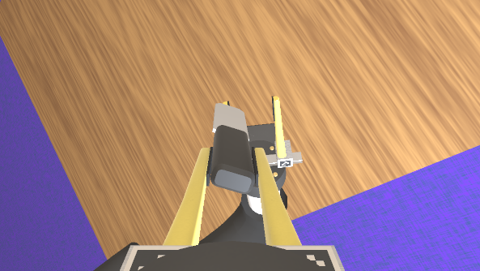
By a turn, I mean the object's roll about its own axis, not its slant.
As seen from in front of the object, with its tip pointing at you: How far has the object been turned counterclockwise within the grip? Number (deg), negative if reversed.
18

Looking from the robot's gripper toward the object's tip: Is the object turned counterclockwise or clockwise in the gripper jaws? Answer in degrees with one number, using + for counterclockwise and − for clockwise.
-18

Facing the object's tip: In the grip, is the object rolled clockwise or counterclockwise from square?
counterclockwise

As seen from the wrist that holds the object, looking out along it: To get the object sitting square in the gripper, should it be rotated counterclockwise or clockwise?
counterclockwise
